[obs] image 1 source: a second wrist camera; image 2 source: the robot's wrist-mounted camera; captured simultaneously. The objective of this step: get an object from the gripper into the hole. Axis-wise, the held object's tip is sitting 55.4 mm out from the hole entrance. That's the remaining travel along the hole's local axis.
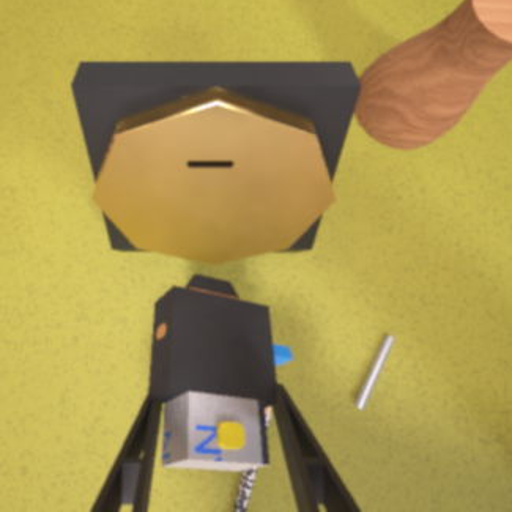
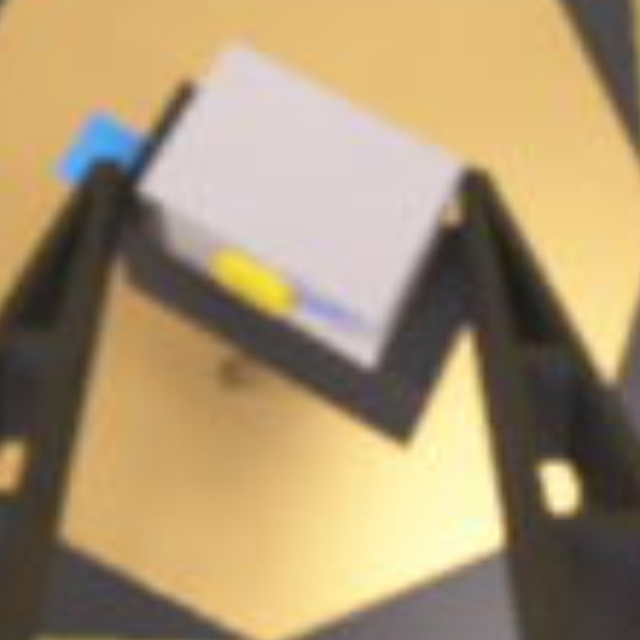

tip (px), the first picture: [211, 279]
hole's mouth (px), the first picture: [210, 164]
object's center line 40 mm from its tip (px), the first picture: [214, 420]
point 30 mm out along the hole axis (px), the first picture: [211, 220]
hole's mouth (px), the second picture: [290, 375]
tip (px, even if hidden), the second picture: [295, 325]
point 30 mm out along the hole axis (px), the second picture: [292, 342]
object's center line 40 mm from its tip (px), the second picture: [300, 212]
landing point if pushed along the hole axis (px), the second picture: [290, 389]
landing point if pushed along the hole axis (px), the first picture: [209, 161]
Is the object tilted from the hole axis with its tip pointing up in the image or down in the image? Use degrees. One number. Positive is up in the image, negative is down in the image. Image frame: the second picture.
-5
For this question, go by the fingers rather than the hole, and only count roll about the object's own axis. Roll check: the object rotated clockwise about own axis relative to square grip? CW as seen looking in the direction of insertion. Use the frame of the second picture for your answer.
yes
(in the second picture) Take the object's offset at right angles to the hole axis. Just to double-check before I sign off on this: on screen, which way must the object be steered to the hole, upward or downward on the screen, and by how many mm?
Upward, 1.9 mm
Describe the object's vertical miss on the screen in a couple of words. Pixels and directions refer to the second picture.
Too far down
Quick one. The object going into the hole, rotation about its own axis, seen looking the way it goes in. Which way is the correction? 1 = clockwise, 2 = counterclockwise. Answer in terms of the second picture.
2
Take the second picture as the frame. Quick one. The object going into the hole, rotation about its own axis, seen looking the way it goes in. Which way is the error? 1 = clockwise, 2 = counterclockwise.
1
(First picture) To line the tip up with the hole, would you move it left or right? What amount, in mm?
right, 0.1 mm
